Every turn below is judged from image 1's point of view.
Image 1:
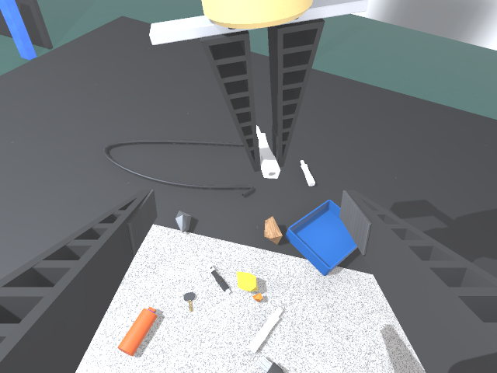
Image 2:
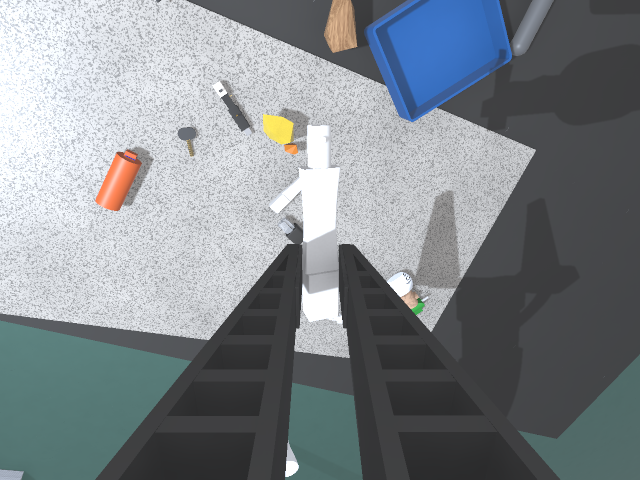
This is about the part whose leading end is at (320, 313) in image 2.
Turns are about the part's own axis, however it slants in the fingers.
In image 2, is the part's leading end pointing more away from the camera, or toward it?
away
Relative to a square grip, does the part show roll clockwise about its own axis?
yes
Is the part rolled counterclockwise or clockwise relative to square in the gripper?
clockwise
